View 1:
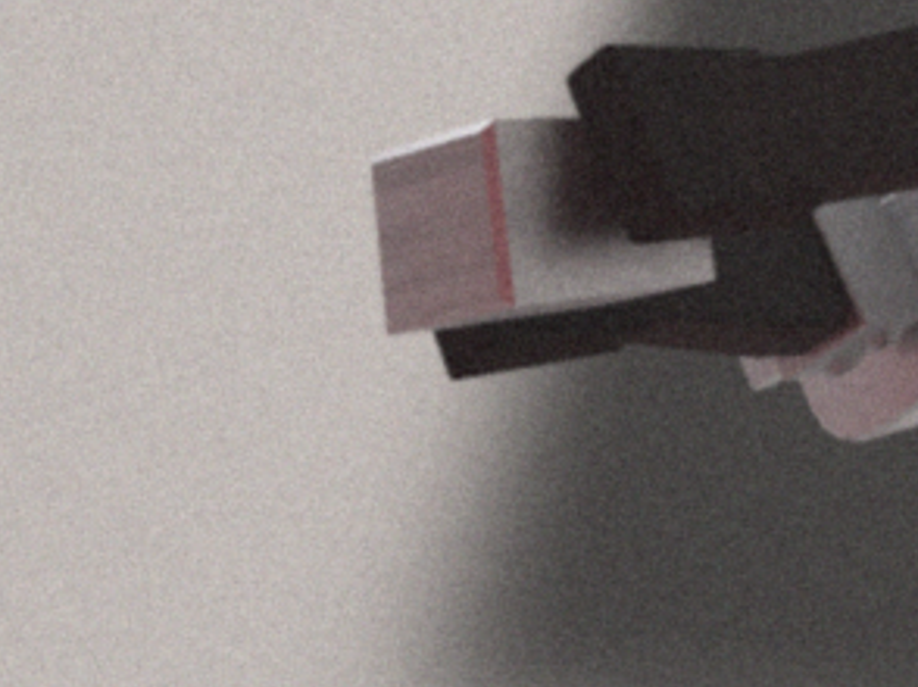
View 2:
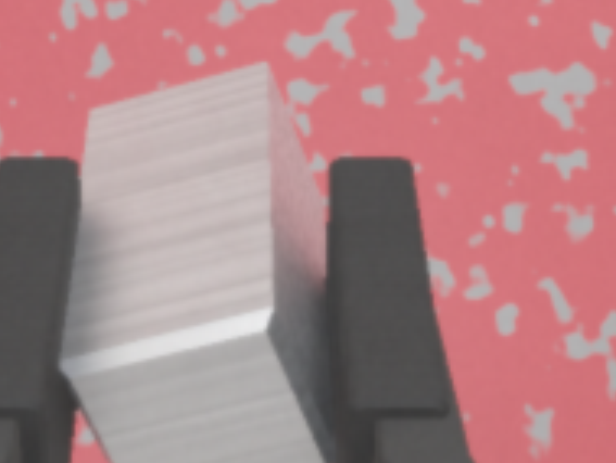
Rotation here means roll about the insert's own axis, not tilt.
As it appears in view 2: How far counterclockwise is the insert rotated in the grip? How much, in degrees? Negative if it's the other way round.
+19
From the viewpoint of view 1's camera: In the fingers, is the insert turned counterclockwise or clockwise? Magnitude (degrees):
clockwise, 19 degrees
